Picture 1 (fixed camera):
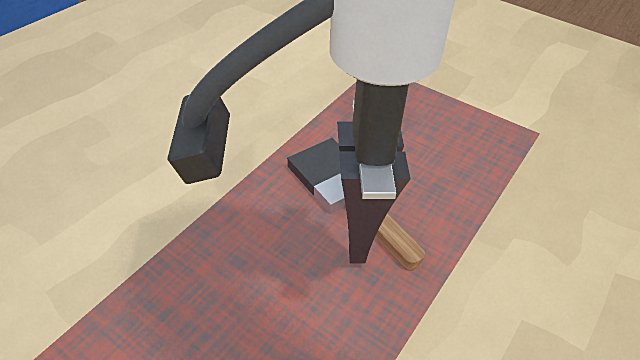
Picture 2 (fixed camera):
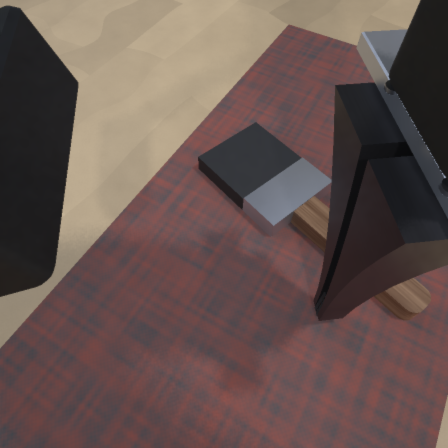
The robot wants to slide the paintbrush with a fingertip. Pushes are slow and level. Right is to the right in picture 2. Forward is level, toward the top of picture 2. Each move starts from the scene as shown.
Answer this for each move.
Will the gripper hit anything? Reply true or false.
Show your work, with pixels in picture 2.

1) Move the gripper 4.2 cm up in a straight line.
Path of the gripper's tip: [327, 310] to [350, 277]
Height above the table: 0.5 cm to 4.7 cm
Nothing is in the way.
Answer: false

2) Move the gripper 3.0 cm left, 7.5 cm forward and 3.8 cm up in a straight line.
Path of the gripper's tip: [327, 310] to [268, 154]
Height above the table: 0.5 cm to 4.3 cm
Nothing is in the way.
Answer: false

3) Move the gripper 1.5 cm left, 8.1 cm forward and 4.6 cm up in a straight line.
Path of the gripper's tip: [327, 310] to [297, 136]
Height above the table: 0.5 cm to 5.2 cm
Nothing is in the way.
Answer: false
